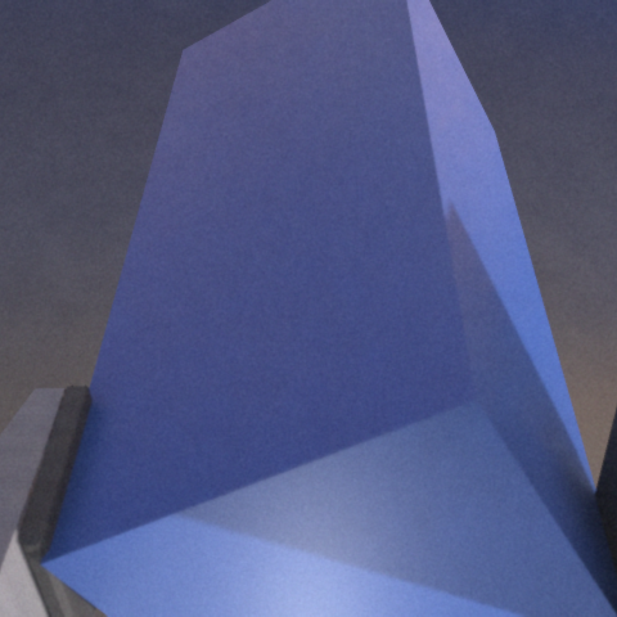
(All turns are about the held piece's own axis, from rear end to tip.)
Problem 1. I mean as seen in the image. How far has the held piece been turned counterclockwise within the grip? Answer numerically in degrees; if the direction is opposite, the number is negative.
+28
